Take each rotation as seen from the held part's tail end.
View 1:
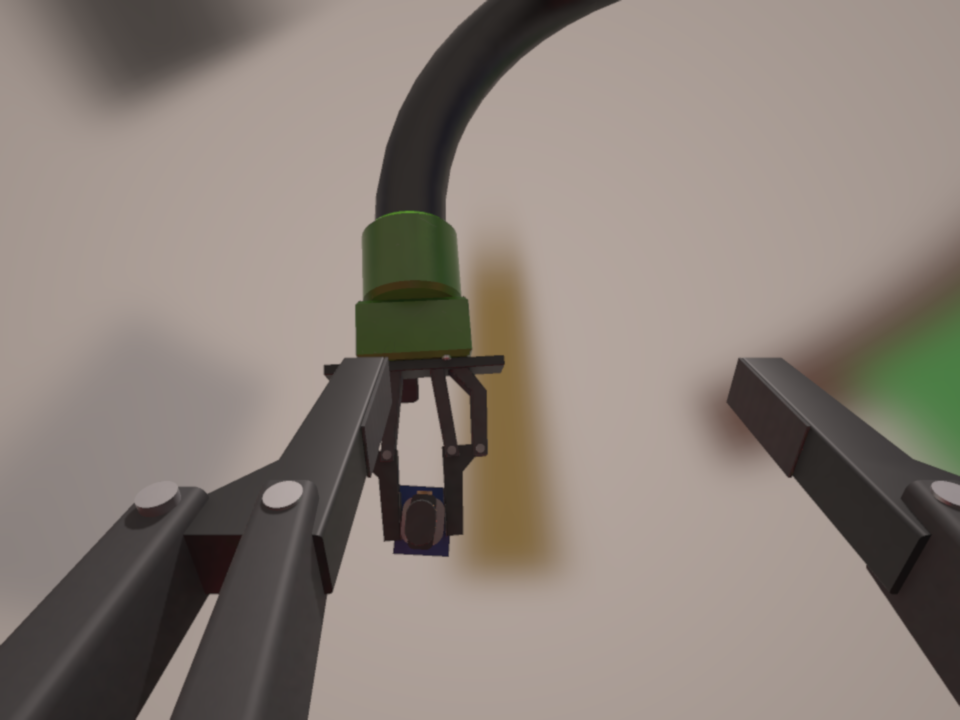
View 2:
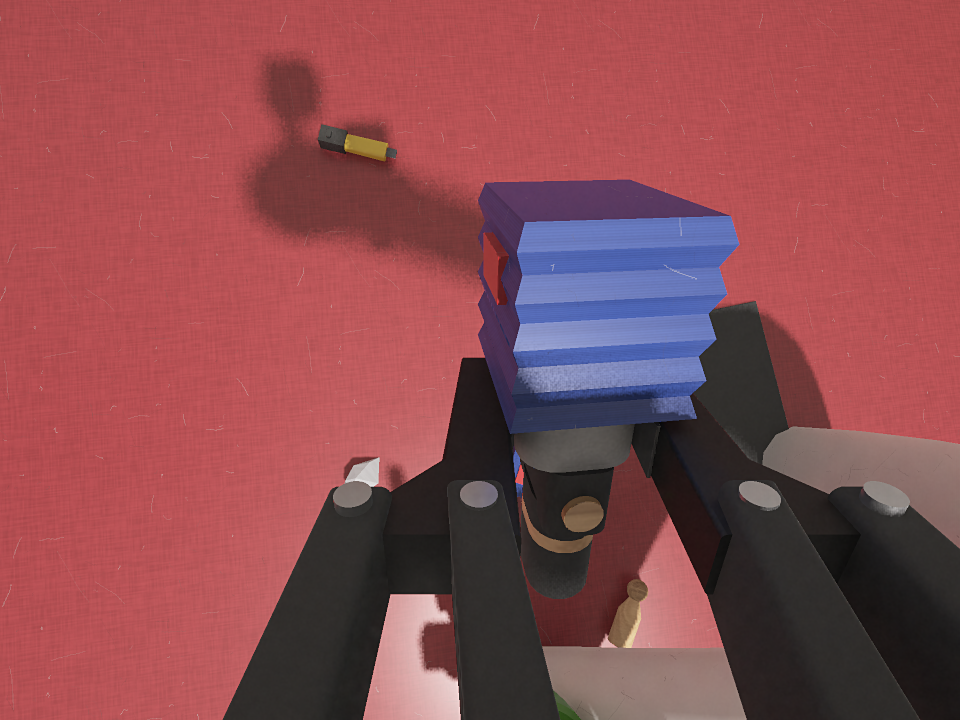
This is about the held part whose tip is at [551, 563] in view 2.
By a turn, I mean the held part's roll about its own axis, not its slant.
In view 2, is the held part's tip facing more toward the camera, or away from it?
away

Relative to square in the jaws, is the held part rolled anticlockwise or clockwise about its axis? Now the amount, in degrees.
anticlockwise, 7.7°

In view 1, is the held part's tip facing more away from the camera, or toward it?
toward

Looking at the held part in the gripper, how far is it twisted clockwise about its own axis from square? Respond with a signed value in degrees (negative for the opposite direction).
-7.7
